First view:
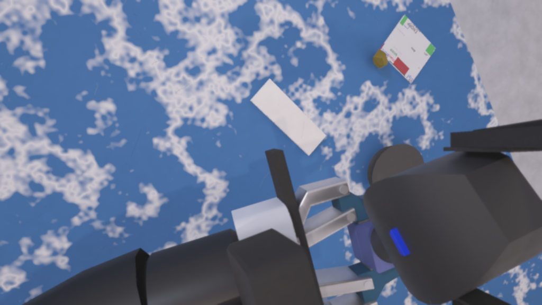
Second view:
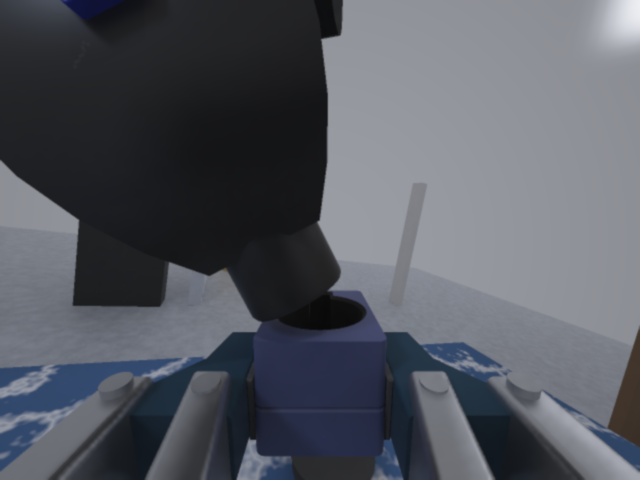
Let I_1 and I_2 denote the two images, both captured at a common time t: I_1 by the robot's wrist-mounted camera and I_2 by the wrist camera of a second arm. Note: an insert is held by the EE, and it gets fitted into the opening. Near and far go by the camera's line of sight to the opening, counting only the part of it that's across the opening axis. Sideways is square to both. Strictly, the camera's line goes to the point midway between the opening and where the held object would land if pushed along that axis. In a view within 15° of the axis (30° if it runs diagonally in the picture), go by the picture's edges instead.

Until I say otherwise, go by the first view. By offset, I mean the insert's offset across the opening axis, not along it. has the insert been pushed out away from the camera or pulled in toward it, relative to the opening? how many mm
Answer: pulled in toward the camera, 9.5 mm

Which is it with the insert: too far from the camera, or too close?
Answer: Too close to the camera, 9.5 mm.

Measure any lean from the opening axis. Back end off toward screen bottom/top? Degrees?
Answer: Toward screen top, 20°

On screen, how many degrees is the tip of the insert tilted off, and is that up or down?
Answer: 20°, down

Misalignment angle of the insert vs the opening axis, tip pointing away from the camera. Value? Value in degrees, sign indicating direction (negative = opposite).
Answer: 18

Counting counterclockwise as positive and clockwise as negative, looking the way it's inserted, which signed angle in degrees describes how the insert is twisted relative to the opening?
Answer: 2°

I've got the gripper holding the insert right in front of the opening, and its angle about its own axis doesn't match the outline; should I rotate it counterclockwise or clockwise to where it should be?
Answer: Rotate it 2° clockwise.
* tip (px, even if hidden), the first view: (389, 242)
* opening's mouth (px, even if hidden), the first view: (397, 241)
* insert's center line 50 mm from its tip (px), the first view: (450, 219)
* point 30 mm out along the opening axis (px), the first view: (440, 260)
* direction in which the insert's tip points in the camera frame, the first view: [-0.11, 0.41, 0.90]
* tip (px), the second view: (299, 293)
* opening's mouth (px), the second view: (320, 309)
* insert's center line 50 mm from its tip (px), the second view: (180, 67)
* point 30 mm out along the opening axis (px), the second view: (320, 186)
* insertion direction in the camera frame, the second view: [0.00, 1.00, 0.09]
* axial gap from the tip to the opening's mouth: 6.7 mm
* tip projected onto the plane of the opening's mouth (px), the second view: (299, 324)
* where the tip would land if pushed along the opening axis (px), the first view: (381, 238)

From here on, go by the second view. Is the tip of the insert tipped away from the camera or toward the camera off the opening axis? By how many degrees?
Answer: toward, 1 deg

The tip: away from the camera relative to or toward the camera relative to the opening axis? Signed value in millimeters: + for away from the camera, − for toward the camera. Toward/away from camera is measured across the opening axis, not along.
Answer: -8.6

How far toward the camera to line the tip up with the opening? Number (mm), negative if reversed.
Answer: -8.6

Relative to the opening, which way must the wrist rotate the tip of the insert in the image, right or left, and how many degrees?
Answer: Left, 27 degrees

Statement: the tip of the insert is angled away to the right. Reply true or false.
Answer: true
